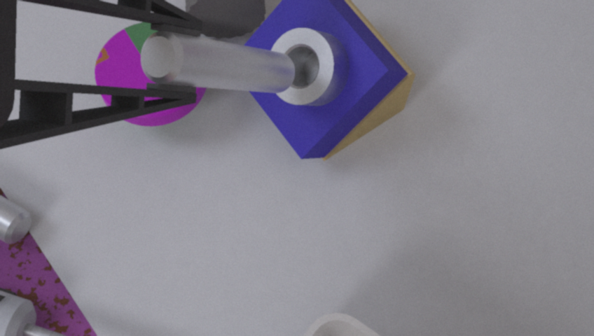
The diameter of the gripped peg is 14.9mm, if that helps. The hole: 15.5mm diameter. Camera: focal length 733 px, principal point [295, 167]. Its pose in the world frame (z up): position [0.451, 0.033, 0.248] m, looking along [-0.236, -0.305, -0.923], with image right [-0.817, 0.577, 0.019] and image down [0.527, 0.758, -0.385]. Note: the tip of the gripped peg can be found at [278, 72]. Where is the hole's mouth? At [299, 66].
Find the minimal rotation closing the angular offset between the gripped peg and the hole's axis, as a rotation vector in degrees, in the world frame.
[3, 3, -2]
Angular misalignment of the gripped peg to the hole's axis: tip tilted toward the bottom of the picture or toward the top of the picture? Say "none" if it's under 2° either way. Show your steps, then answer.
Tip at [278, 72]
50 mm back along its center line: [203, 62]
If it were straight, that would be at [193, 61]
The difference has a component of 0.2 px toward the top of the picture
At about 3.27 px/mm, that's 0.2 / 3.27 = 0.1 mm
Its back end leans asin(0.1 / 50) = 0° that way
=> none
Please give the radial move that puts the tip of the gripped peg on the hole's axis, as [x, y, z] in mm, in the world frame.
[-2.1, -2.2, 1.7]
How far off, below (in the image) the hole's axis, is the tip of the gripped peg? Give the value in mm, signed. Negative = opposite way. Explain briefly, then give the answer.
Tip at [278, 72], hole at [299, 66]
Gap along the axis ≈ 14.3 mm
Pushed straight in, it lands at [298, 75]
Its miss has a component of 9.2 px toward the bottom of the picture
Scale that way ≈ 2.62 px/mm
Offset = 9.2 / 2.62 = 3.5 mm
=> 3.5
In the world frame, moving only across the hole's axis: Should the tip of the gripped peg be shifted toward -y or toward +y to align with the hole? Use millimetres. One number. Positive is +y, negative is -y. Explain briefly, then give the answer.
Move toward the bottom of the picture ≈ -3.5 mm, along [0.60, 0.62, -0.50]
Move further from the camera ≈ 0.1 mm, along [0.48, -0.78, -0.40]
y: -3.5 × 0.62 + 0.1 × -0.78 = -2.2 mm
=> -2.2
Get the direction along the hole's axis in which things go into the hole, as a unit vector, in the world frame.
[-0.64, 0.00, -0.77]
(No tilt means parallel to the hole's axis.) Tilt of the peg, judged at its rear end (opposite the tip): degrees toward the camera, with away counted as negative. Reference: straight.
4°
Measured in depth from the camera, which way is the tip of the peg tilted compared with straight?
Away from the camera
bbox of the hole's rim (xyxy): [282, 46, 317, 86]
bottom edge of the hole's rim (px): [296, 86]
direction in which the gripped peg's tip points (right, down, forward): [0.44, -0.05, 0.89]
